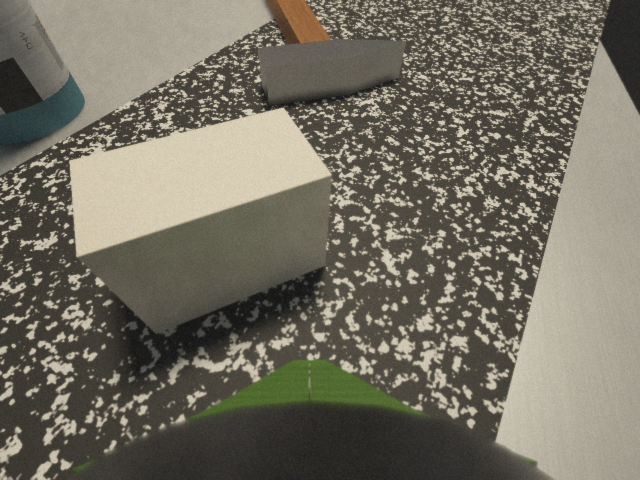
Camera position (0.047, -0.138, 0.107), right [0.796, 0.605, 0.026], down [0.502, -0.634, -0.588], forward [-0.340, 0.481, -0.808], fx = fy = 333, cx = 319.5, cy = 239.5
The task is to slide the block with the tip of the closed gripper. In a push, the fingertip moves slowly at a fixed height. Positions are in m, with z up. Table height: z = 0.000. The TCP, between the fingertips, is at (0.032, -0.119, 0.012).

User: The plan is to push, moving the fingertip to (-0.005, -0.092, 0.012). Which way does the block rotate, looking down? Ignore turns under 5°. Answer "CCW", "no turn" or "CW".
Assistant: CCW
